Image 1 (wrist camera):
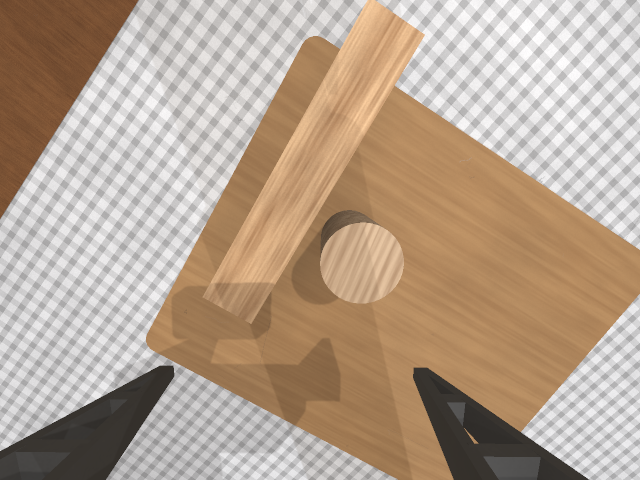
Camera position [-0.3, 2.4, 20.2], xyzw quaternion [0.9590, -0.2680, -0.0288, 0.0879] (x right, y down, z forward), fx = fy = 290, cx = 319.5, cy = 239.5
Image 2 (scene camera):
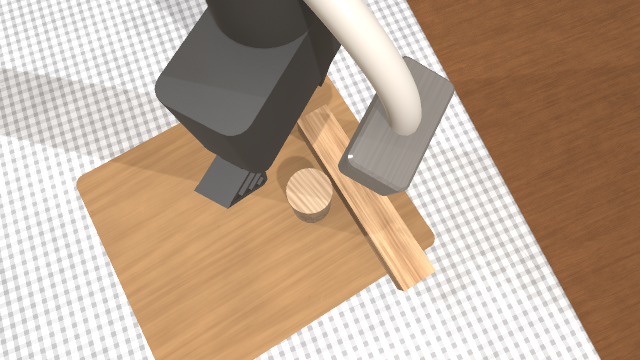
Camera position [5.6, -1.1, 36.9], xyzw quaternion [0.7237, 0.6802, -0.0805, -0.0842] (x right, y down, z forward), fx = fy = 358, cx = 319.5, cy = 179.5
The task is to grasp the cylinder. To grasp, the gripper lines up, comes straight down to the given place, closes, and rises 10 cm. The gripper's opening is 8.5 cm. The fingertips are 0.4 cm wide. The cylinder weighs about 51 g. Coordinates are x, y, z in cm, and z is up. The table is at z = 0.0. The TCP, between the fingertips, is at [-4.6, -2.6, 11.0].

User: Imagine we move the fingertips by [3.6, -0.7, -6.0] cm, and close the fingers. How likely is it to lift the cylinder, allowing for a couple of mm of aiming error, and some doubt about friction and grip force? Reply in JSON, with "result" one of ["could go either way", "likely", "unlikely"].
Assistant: {"result": "could go either way"}

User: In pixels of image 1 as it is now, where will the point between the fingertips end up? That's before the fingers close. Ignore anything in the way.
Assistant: [365, 282]

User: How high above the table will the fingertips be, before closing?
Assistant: 5.0 cm
